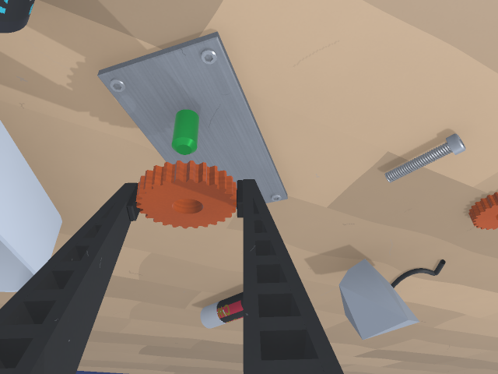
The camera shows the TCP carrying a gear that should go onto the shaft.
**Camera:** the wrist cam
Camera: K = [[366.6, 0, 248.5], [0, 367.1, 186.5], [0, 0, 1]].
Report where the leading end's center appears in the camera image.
[188, 189]
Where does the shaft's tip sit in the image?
[184, 149]
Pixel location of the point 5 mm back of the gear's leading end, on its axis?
[187, 200]
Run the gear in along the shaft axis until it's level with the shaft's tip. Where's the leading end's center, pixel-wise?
[191, 151]
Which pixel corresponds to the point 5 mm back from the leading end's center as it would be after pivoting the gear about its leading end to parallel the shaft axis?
[187, 200]
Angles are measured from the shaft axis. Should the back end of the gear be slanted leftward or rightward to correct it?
It should be slanted leftward.
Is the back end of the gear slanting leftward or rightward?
It slants rightward.
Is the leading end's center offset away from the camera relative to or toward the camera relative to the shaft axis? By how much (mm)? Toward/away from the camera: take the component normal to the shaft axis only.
away, 1 mm
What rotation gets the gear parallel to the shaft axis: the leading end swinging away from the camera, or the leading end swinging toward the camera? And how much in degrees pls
away, 4°
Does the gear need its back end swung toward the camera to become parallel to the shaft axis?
yes
